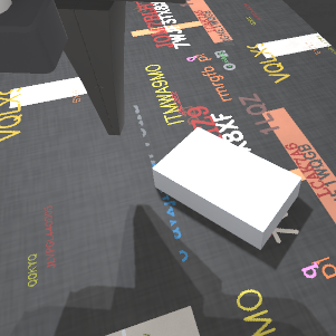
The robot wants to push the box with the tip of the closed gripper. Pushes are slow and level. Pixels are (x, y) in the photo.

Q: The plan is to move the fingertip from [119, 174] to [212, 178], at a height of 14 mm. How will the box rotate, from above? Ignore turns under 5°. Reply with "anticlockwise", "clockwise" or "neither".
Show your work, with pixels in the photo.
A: In the photo, it goes mostly right.
The center of mass is at [226, 182].
The push's line passes through the center of mass.
Pushing right, through the center of mass, slides it with almost no turn.
Answer: neither
